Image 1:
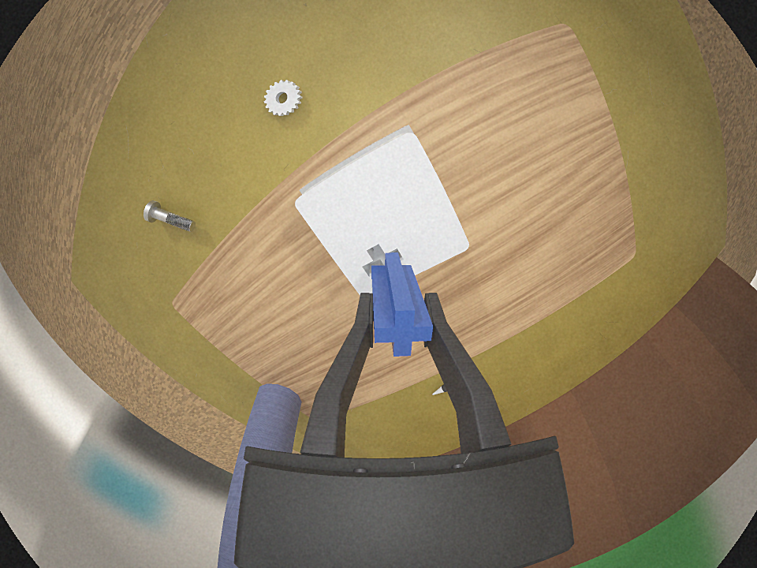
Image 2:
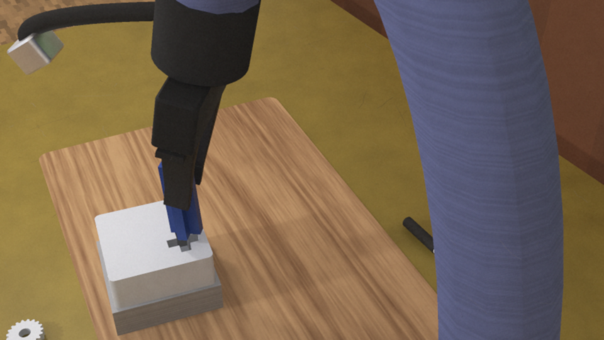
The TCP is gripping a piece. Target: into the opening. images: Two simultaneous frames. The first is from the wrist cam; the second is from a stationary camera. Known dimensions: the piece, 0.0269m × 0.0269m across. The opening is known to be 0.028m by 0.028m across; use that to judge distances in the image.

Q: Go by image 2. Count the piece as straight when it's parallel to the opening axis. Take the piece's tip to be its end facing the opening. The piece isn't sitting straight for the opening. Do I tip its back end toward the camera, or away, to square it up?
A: Toward
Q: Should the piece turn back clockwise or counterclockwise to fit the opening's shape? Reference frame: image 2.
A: counterclockwise
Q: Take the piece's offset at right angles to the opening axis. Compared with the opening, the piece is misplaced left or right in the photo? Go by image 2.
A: Right
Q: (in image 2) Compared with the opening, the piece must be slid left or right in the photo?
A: Left
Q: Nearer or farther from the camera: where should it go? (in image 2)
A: nearer
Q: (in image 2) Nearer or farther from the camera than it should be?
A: farther
